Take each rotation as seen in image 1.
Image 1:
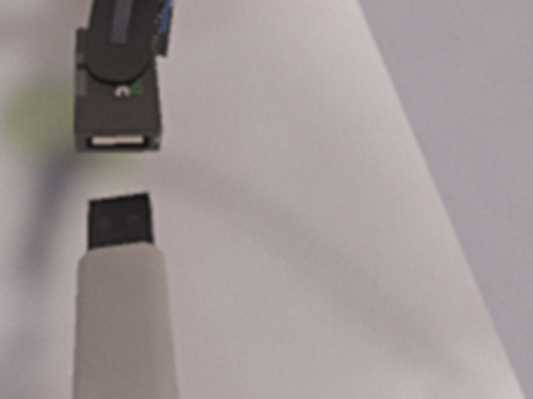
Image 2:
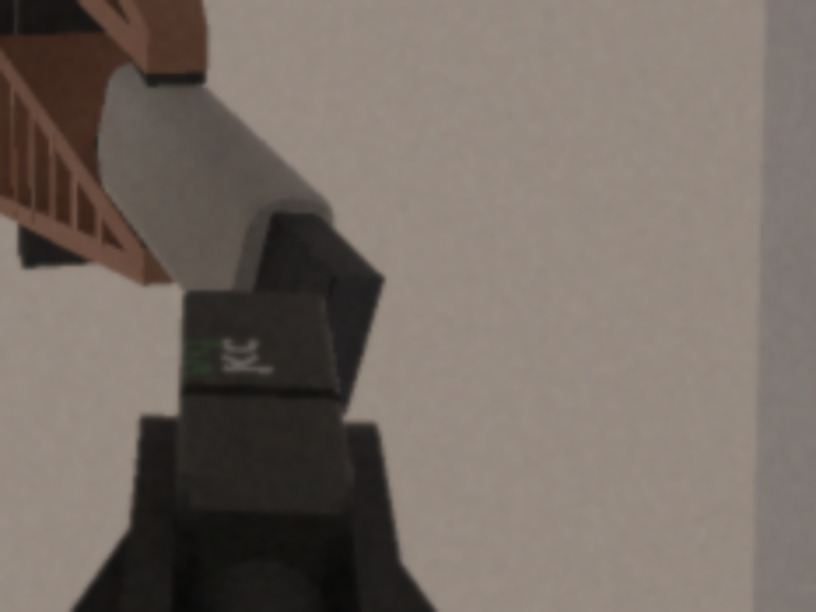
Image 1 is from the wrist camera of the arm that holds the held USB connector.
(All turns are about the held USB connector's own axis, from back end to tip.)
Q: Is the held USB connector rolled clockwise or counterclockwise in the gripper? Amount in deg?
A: counterclockwise, 11°
